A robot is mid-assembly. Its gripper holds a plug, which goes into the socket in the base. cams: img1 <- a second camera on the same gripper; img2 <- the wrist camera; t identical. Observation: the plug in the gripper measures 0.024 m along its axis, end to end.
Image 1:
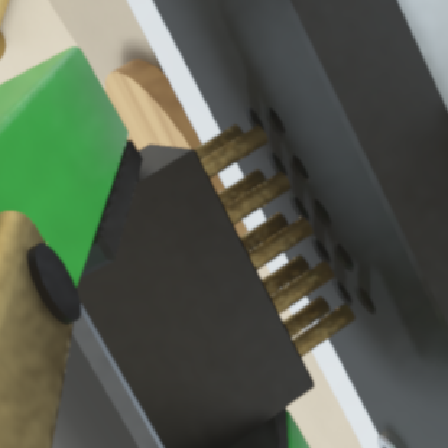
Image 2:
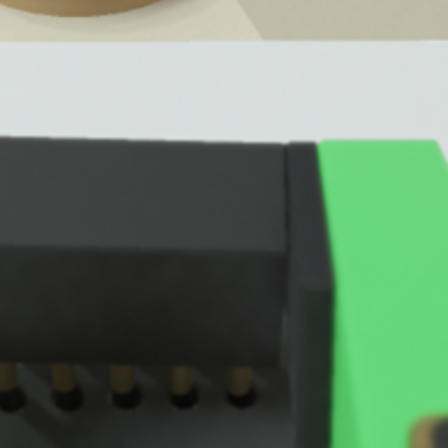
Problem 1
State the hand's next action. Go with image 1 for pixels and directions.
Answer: Twist the plug 2° anticlockwise, as seen from its back end. Then slide it straight in.
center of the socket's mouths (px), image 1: (310, 211)
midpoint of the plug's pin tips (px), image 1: (294, 223)
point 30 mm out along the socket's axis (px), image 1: (52, 375)
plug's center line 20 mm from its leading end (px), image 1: (127, 332)
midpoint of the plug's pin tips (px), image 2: (124, 358)
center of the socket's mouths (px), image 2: (127, 371)
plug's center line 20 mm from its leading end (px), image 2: (117, 220)
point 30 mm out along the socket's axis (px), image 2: (117, 145)
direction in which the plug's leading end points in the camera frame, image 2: [-0.04, 0.65, 0.76]
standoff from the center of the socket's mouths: 2 mm
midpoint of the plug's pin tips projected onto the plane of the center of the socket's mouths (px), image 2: (124, 370)
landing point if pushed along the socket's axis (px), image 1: (310, 212)

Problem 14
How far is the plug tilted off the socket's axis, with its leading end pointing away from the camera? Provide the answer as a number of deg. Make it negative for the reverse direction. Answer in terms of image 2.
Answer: +2

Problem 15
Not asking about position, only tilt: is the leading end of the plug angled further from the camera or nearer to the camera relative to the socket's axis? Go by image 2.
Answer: further
